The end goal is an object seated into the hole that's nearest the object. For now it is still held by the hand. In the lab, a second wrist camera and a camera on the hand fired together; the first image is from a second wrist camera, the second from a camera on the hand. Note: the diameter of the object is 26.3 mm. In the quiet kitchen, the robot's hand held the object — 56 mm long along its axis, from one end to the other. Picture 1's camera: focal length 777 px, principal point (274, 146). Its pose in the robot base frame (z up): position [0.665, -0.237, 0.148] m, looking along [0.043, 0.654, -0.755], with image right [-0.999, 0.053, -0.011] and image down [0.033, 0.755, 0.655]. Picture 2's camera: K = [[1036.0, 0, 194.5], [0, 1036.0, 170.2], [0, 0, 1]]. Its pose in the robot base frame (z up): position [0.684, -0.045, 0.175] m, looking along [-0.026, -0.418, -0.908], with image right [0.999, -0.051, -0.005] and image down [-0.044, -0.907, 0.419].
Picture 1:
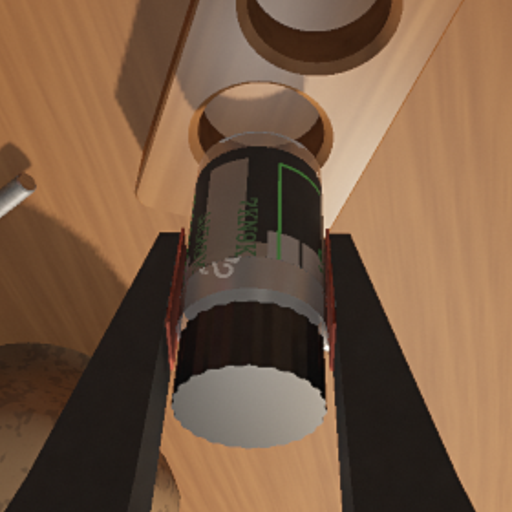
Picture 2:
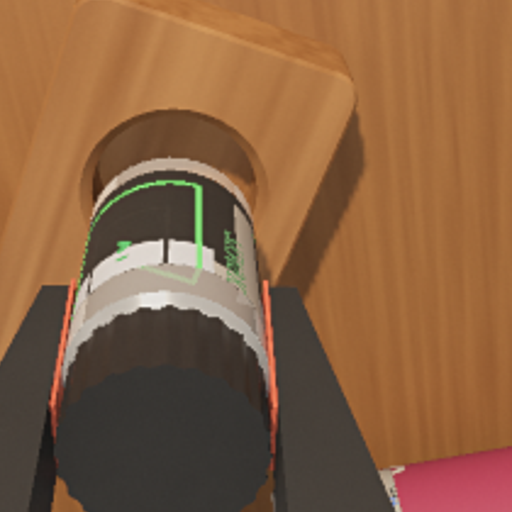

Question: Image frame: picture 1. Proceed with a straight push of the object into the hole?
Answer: Yes. It's lined up and straight, so push it straight in.
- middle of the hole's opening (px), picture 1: (260, 140)
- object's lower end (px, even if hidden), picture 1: (259, 172)
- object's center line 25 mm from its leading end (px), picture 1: (255, 262)
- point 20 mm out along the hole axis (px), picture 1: (258, 203)
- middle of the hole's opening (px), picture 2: (174, 197)
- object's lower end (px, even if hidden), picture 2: (172, 226)
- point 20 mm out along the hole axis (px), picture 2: (171, 254)
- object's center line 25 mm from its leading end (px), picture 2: (169, 309)
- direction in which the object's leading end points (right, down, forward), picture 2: [0.00, -0.42, 0.91]
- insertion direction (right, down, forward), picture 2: [0.00, -0.42, 0.91]
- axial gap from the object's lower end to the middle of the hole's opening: 10.7 mm
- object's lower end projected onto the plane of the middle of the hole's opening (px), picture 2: (174, 197)
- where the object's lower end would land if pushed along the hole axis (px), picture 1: (260, 140)

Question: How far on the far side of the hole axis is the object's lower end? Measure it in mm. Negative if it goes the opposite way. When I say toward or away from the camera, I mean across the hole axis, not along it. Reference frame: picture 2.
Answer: 0.0

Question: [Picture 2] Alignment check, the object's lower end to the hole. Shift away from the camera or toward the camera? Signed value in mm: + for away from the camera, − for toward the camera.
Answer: 0.0
